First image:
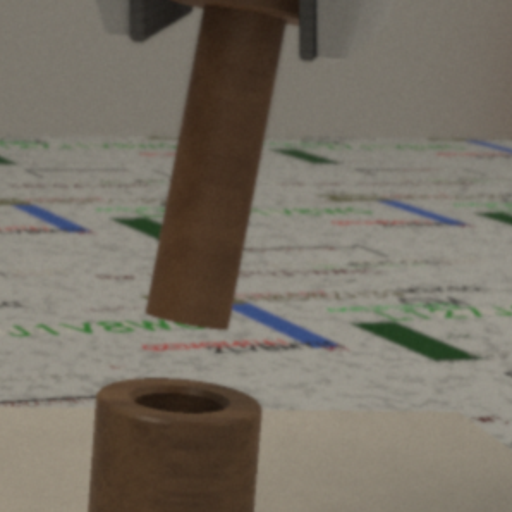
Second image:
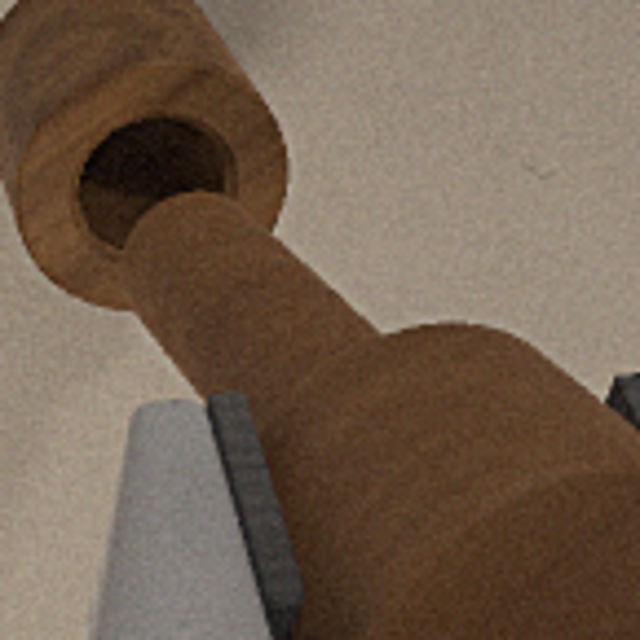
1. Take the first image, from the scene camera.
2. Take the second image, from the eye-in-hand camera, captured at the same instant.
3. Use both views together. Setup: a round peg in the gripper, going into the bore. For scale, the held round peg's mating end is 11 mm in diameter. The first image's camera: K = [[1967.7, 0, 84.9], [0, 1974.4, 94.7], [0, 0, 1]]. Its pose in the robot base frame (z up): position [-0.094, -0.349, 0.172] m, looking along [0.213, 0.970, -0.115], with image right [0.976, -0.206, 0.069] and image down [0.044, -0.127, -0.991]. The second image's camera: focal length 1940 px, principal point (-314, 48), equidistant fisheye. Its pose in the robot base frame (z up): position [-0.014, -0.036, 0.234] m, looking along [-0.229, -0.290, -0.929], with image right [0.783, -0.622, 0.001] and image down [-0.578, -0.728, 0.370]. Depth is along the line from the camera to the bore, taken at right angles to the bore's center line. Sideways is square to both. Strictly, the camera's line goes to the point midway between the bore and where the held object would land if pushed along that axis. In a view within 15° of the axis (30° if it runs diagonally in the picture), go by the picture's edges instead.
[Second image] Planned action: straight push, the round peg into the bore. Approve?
Not yet. Tilt the round peg's tail end 7° left and 7° to the far side, pivoting on its leading end. Move the round peg 1 mm to the near side. Then push it straight in.
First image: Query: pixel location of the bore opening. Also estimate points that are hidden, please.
(179, 399)
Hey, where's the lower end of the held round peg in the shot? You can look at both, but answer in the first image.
(186, 320)
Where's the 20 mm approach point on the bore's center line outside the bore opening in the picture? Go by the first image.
(190, 247)
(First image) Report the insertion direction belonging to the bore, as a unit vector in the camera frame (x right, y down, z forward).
[-0.07, 0.99, 0.11]
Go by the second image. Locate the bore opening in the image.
(154, 191)
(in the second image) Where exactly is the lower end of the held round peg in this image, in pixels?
(192, 264)
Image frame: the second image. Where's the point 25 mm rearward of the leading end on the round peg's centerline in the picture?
(314, 395)
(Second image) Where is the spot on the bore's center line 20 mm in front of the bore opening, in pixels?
(218, 319)
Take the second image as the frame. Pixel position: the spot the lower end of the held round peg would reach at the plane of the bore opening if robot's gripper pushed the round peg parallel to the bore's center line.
(160, 199)
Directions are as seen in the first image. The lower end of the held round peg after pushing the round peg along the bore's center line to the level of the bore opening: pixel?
(180, 400)
